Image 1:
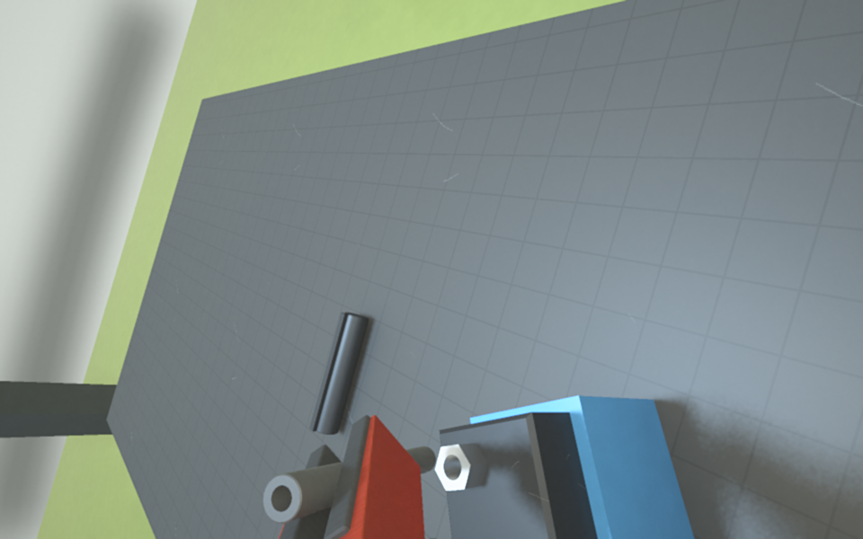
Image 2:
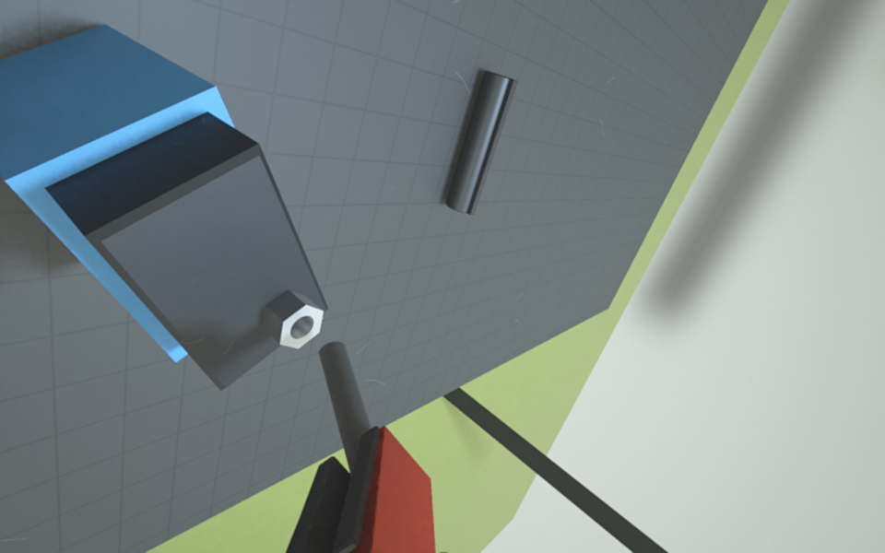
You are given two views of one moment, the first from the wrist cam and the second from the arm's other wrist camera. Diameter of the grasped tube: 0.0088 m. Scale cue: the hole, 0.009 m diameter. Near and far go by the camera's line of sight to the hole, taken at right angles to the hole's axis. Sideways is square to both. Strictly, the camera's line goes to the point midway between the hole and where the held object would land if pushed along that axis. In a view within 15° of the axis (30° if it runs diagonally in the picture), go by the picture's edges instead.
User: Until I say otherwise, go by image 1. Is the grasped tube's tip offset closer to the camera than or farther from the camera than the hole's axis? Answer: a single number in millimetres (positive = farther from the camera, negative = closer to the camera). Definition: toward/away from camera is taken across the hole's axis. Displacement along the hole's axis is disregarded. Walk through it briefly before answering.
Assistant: Image 1: tip at (424, 459), hole at (452, 467)
Image 2: tip at (332, 350), hole at (302, 327)
Let g be the gap along the axis, d the offset away from image 1's camera, and s the offset downward in image 1
s ≈ -3.9 mm
In image 1 it looks 9.6 mm out along the axis: 0.66 g + 0.75 d + 0.01 s = 9.6
In image 2 it looks -0.9 mm across the axis (down is positive): -0.97 d - 0.24 s = -0.9
Solving: g = 12.5 mm, d = 1.9 mm
=> 1.9

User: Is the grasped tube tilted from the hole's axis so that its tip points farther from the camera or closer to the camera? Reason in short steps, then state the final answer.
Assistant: If it were straight, the grasped tube would be seen about 44° from end-on
It's seen about 20° from end-on
Its back end leans 44 - 20 = 24° closer to the camera, so its tip points farther from the camera
=> farther

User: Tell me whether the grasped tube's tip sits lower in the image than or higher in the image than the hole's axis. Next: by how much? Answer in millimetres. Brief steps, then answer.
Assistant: Tip at (424, 459), hole at (452, 467)
Gap along the axis ≈ 12.4 mm
Pushed straight in, it lands at (447, 456)
Its miss has a component of 11.2 px up in the image
Scale that way ≈ 2.89 px/mm
Offset = 11.2 / 2.89 = 3.9 mm
=> higher, 3.9 mm

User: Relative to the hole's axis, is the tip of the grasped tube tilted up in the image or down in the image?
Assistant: up

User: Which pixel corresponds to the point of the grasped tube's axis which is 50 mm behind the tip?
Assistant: (359, 476)

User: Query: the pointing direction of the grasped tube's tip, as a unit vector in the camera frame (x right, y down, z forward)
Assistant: [0.31, 0.27, 0.91]

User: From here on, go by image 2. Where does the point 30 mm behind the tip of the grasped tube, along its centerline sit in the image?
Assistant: (355, 428)

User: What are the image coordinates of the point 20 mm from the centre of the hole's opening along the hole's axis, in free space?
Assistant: (339, 361)

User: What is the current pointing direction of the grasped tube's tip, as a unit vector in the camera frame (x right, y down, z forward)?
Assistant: [-0.37, -0.64, 0.68]

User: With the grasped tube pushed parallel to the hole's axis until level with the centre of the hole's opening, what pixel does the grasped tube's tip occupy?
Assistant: (310, 330)
